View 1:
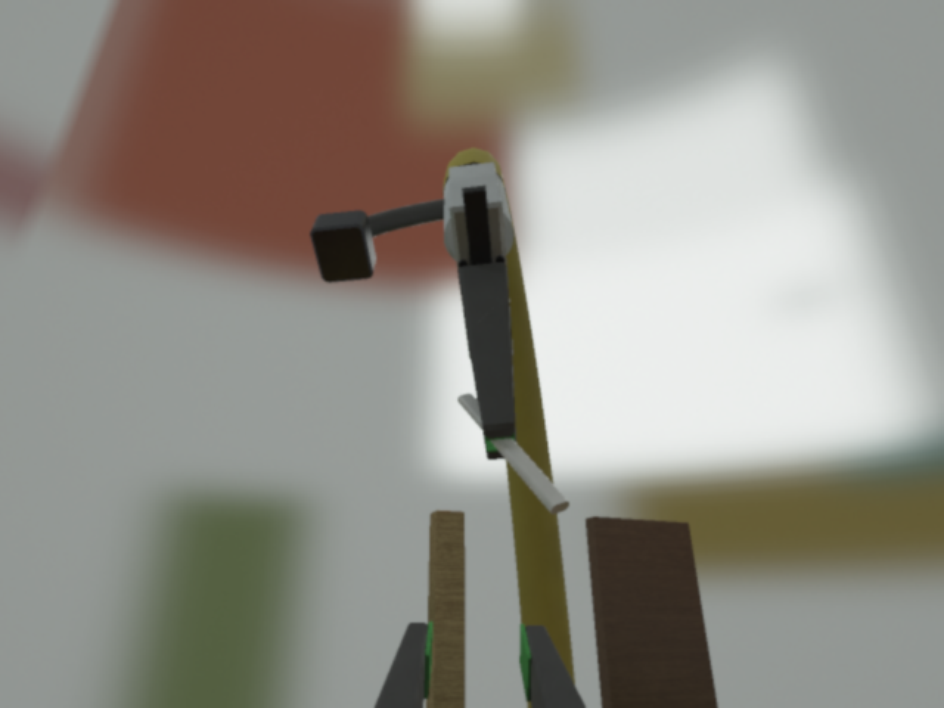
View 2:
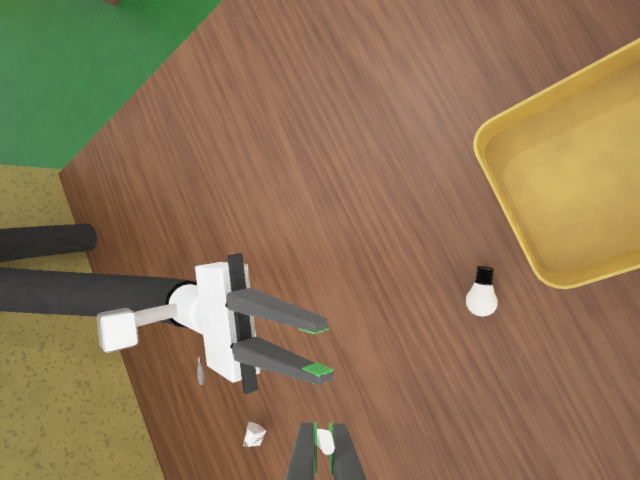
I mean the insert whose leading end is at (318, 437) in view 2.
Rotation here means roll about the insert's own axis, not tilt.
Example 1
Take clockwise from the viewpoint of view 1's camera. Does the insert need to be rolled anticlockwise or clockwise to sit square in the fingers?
anticlockwise

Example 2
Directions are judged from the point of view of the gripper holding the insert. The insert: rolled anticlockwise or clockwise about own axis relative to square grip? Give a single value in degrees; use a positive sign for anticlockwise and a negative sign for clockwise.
+14

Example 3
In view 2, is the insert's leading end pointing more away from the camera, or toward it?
away

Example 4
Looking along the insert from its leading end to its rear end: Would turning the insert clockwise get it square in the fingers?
no
